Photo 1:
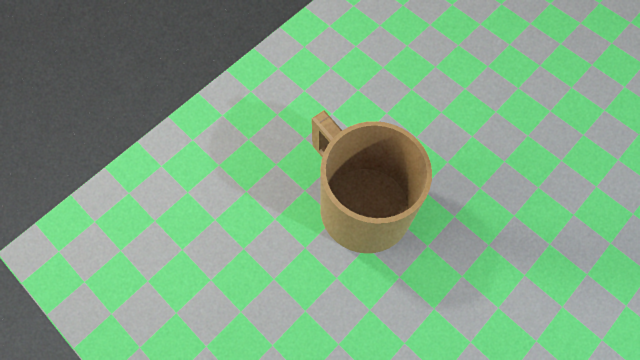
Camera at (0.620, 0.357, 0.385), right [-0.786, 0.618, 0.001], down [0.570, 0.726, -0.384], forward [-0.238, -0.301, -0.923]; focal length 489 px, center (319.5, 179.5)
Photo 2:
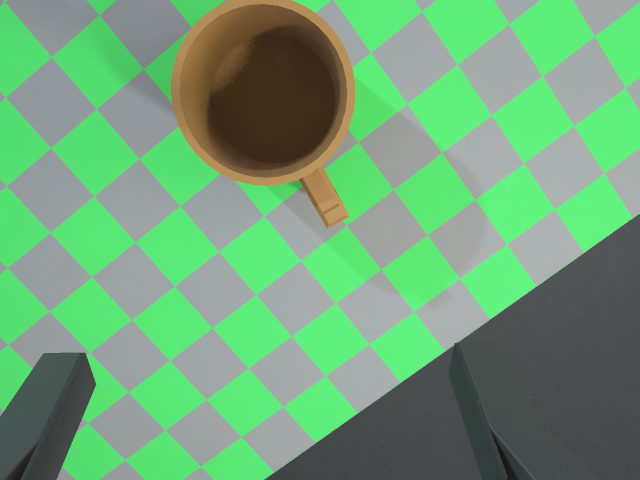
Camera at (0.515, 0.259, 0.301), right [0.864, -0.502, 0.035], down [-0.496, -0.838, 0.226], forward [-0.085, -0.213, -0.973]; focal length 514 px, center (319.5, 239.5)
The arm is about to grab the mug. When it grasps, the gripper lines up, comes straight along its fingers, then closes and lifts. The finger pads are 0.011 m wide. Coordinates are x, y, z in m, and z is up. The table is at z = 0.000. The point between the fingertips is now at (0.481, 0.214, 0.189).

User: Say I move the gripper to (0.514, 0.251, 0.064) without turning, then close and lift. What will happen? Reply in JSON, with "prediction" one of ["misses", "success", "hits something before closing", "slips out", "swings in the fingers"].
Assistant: {"prediction": "hits something before closing"}
